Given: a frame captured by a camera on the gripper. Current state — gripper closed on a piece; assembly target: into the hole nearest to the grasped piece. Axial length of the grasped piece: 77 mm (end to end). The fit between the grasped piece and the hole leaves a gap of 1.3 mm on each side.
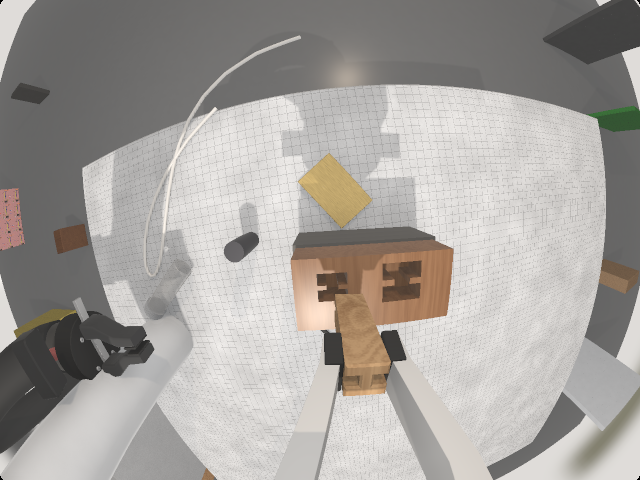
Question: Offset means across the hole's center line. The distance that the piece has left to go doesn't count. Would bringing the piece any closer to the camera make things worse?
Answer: No
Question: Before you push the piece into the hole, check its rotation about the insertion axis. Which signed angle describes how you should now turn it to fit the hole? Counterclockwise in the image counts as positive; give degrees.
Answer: +4°
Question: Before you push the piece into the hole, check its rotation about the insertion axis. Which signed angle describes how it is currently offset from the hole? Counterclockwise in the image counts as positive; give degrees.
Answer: -4°
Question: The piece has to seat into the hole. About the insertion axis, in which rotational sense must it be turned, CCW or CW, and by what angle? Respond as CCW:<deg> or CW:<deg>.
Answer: CCW:4
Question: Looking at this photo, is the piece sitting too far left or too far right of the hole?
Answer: It's sitting too far right.
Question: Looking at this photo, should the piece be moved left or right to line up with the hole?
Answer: It should be moved left.
